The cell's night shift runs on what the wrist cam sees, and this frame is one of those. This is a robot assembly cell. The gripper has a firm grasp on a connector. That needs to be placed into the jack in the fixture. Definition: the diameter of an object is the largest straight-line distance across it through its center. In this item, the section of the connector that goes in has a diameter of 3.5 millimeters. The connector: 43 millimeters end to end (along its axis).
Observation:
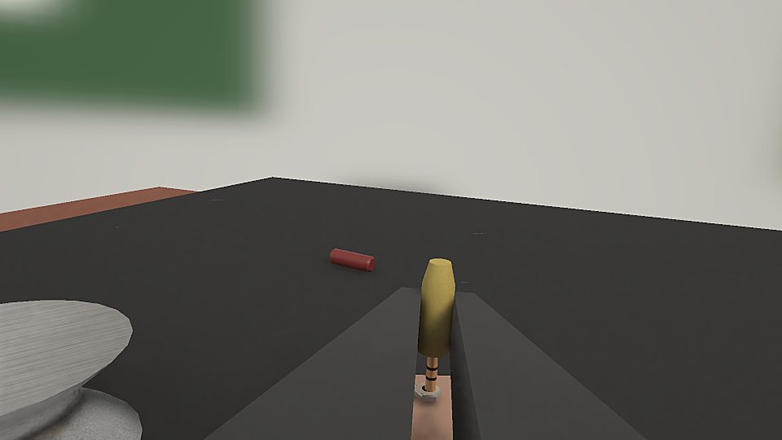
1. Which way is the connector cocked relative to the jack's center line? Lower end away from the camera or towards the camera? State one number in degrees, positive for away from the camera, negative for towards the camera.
0

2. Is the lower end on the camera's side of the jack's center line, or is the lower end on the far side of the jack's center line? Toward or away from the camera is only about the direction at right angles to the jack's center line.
Camera's side
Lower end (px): (430, 389)
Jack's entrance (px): (427, 388)
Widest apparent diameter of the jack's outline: 12 px
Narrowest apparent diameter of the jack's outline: 6 px
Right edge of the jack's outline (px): (433, 389)
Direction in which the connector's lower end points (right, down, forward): [-0.05, 0.97, 0.22]
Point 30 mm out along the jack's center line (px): (434, 303)
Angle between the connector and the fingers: 90 degrees
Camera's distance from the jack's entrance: 16.6 cm
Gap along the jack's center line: 3.0 mm
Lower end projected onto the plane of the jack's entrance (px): (429, 398)
